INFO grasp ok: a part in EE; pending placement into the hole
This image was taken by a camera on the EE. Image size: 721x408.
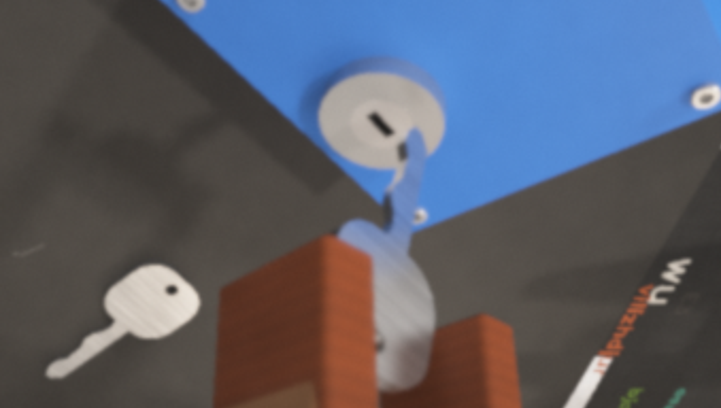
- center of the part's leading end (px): (414, 132)
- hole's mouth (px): (381, 124)
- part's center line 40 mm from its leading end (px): (379, 293)
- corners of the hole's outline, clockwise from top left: (365, 116), (375, 110), (396, 132), (386, 137)
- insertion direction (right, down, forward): [0.14, -0.86, 0.50]
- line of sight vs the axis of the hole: 43°
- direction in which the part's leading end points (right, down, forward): [0.20, -0.80, 0.56]
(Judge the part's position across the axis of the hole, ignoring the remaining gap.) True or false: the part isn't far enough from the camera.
True
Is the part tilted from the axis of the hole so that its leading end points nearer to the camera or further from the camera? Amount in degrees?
further, 5°
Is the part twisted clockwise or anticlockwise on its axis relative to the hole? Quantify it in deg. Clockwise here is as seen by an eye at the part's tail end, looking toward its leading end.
anticlockwise, 3°
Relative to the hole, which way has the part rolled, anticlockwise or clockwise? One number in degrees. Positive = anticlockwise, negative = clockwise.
3
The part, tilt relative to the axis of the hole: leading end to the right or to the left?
right
